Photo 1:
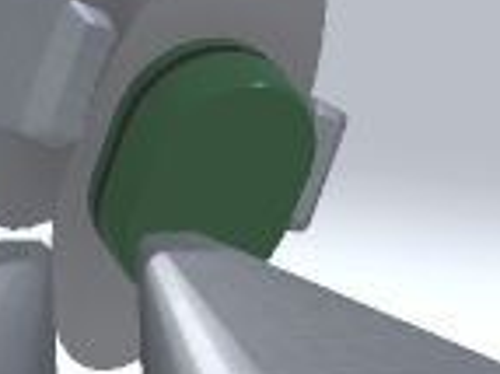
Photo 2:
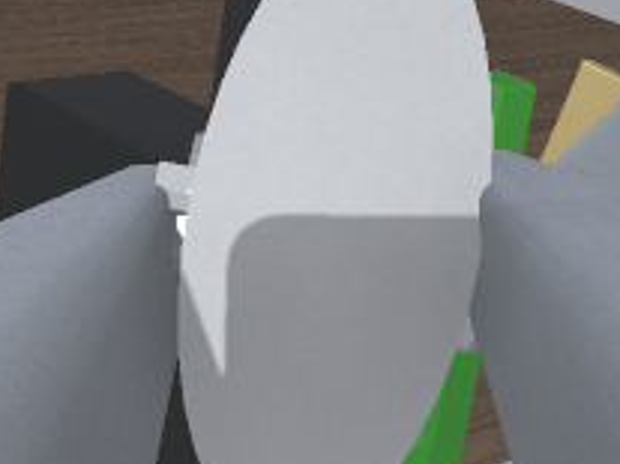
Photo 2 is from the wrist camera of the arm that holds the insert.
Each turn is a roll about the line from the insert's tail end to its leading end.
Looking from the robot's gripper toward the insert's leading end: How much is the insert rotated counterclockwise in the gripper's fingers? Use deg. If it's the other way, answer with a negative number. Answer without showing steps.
-13
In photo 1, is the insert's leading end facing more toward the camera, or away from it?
Toward
